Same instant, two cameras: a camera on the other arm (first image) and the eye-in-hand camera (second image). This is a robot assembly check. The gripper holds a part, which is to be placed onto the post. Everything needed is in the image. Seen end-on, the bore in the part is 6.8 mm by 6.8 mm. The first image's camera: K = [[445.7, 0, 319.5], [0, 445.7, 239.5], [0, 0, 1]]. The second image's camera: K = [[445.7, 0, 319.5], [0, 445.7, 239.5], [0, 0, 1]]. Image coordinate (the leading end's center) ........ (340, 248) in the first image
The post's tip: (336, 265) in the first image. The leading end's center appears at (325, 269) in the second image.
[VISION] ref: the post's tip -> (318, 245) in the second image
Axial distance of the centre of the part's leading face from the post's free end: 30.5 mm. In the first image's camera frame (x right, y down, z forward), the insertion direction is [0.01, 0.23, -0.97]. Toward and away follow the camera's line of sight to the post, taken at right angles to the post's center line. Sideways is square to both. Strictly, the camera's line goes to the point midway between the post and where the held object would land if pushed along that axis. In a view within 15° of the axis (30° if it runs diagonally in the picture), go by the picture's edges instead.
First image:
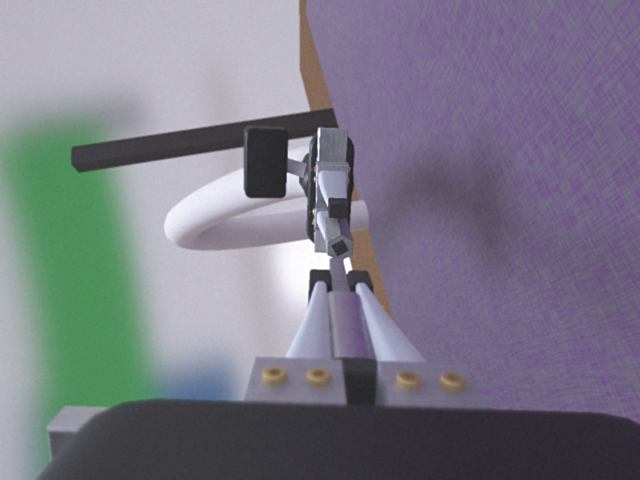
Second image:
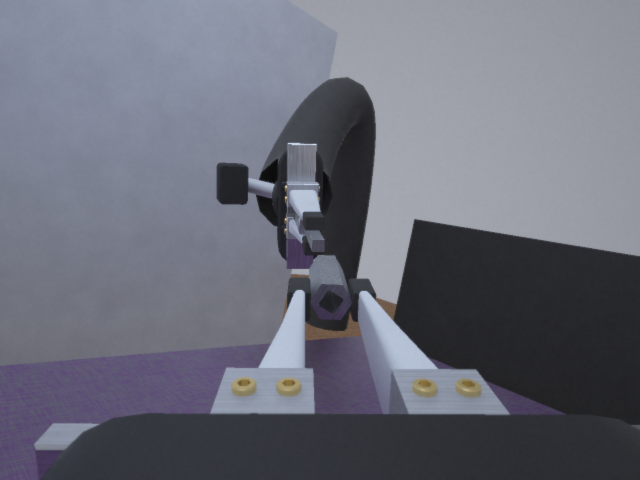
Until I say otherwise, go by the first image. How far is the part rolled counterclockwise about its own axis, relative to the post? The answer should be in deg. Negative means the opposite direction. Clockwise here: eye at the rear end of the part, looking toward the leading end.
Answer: -31

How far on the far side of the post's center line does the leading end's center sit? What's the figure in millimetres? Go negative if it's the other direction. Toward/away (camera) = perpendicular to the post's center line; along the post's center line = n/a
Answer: 1

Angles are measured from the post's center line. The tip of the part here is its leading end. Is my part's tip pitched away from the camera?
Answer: Yes.

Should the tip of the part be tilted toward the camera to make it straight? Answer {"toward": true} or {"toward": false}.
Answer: {"toward": true}

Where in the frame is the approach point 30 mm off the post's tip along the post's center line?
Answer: (333, 248)

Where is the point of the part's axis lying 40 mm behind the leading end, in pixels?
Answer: (335, 225)

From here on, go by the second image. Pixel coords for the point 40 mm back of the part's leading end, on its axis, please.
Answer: (330, 299)

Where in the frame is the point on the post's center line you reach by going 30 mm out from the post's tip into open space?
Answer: (326, 261)

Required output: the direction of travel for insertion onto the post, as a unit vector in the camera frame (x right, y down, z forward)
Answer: [-0.12, -0.23, 0.97]

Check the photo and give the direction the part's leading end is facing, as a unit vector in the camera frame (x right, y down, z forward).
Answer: [-0.03, -0.21, 0.98]

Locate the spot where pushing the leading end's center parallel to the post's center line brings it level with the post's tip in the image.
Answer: (318, 252)

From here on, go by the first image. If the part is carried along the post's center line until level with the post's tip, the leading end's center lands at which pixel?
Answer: (343, 265)
